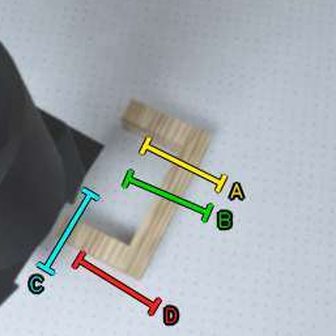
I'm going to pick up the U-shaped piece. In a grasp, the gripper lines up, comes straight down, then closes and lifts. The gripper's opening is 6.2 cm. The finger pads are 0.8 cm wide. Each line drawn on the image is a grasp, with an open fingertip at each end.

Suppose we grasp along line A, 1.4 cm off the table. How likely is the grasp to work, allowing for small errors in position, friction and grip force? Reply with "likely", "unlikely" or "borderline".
likely
